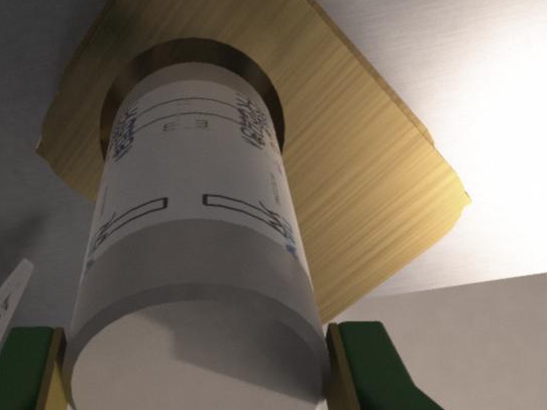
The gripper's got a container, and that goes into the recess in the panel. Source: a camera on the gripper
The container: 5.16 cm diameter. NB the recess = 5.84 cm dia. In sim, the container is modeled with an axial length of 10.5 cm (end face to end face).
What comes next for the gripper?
It's lined up and straight, so push it straight in.
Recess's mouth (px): (191, 141)
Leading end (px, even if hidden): (192, 148)
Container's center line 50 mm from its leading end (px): (193, 237)
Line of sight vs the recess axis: 24 degrees
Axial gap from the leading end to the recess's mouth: 0.1 mm
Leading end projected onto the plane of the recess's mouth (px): (192, 148)
